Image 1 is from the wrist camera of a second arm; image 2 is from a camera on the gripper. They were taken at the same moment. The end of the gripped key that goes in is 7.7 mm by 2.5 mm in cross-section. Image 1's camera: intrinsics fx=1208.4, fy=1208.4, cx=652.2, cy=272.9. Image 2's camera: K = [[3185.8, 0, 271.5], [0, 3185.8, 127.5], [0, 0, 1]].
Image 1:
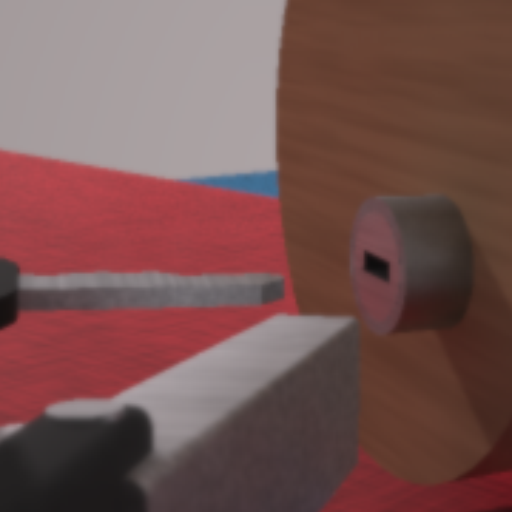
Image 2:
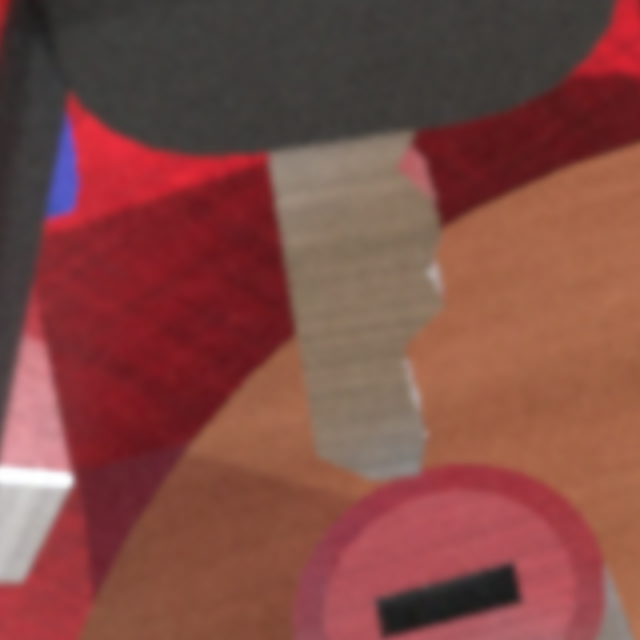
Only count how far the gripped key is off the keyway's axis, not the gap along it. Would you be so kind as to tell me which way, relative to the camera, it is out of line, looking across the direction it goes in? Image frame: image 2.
Away from the camera
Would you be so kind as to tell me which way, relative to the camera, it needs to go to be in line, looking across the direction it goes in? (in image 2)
Toward the camera
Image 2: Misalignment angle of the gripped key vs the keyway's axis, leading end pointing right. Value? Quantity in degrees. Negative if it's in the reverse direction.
-9
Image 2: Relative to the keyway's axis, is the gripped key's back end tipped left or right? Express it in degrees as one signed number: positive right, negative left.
9
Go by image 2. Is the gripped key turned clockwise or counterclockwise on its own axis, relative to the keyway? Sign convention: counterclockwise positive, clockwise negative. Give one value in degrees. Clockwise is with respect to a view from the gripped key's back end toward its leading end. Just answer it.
-1
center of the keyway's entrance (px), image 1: [376, 266]
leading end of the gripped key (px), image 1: [282, 286]
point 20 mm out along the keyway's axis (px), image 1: [211, 276]
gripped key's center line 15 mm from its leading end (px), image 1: [146, 289]
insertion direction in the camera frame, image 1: [0.81, -0.06, 0.59]
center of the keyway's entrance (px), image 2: [447, 600]
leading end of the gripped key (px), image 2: [392, 457]
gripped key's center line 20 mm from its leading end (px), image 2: [362, 217]
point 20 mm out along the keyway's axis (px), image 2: [356, 397]
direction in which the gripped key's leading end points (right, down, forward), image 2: [0.10, 0.63, 0.77]
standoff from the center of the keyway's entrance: 11.7 mm
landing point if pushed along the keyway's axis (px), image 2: [444, 573]
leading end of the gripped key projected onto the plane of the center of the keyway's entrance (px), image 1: [375, 279]
